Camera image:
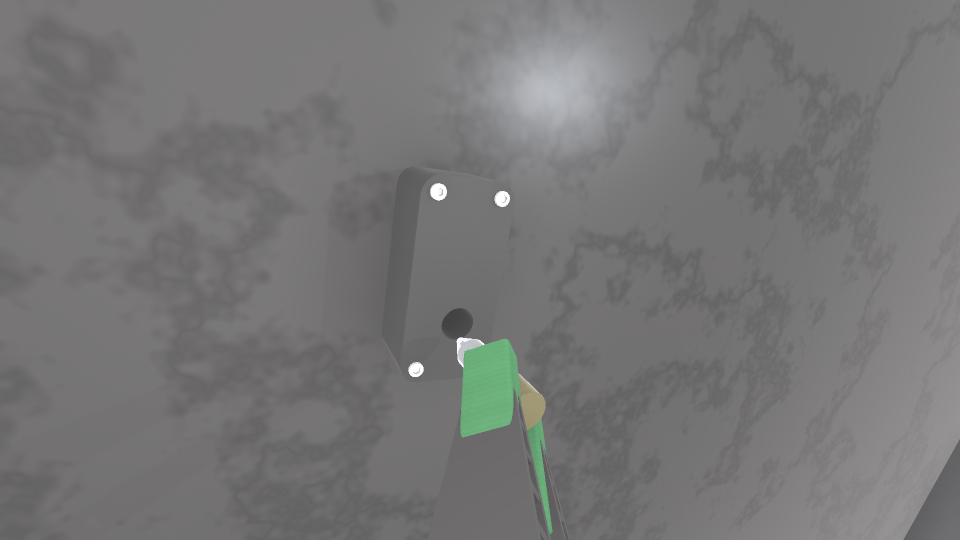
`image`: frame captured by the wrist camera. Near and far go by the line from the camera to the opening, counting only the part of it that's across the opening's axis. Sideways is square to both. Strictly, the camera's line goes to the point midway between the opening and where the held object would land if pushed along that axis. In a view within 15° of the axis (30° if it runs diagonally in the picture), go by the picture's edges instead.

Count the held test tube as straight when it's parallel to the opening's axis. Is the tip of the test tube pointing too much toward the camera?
Yes
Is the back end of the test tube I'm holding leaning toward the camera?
No.
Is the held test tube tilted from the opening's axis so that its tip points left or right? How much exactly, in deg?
0 degrees
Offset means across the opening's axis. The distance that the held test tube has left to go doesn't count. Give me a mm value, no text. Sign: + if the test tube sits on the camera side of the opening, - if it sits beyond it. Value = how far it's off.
-1
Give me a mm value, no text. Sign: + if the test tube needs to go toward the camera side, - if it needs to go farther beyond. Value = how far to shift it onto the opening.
1
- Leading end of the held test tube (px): (460, 340)
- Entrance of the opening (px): (457, 324)
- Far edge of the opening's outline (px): (467, 334)
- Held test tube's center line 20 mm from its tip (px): (486, 369)
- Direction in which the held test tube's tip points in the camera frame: [-0.45, -0.31, 0.83]
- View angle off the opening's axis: 33 degrees
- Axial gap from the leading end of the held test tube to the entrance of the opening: 0.007 m
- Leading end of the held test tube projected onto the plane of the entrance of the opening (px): (452, 332)
